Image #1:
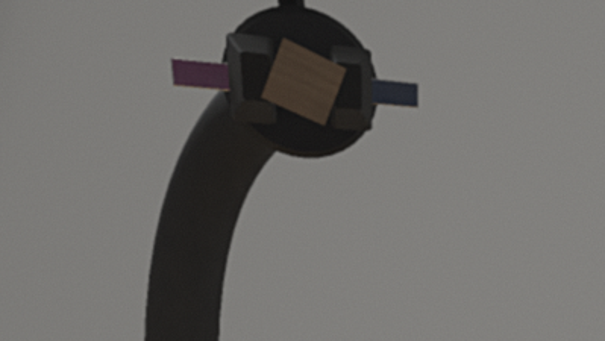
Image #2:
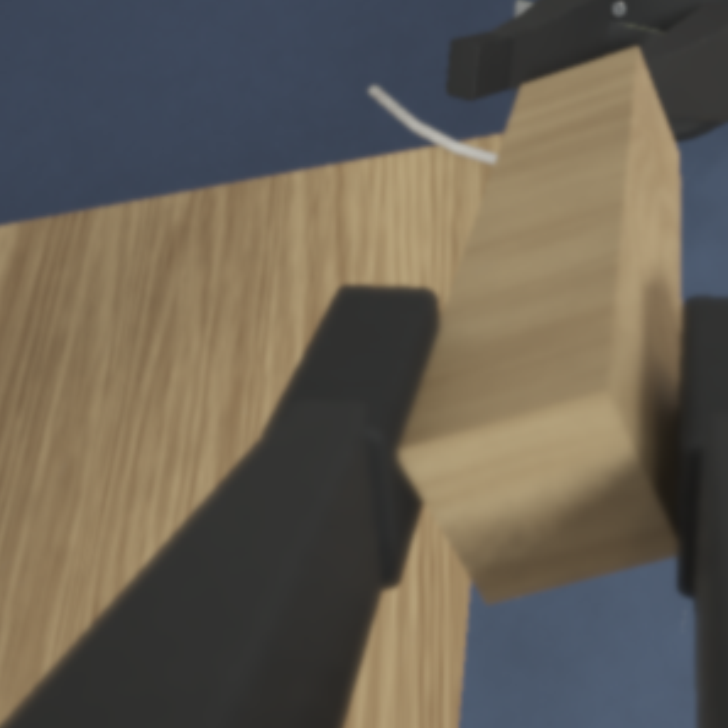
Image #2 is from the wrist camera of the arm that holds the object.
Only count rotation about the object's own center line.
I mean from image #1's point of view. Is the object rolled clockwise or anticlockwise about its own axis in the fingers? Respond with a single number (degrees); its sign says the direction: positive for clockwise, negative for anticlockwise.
21
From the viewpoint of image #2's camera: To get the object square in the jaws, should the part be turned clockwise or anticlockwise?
Clockwise
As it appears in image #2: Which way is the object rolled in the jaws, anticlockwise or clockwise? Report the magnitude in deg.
Anticlockwise, 21°
